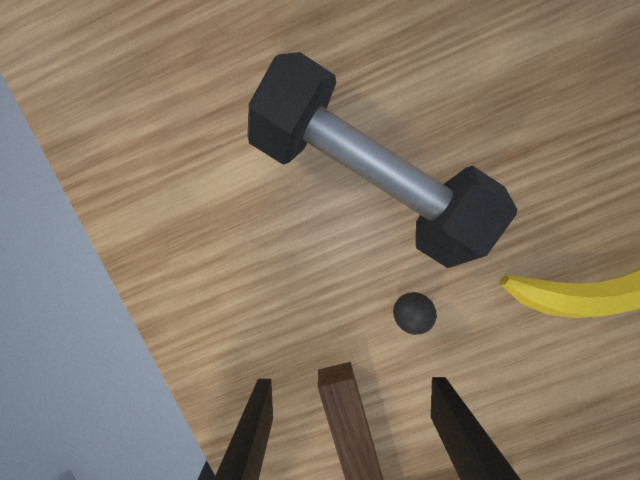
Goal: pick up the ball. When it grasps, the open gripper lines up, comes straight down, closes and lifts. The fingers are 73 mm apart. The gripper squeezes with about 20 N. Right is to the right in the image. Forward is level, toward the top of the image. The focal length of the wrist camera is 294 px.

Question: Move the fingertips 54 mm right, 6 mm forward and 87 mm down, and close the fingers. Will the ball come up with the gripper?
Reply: Yes

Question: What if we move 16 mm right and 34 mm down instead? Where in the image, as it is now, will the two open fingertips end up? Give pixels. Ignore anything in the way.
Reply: [311, 359] and [438, 358]
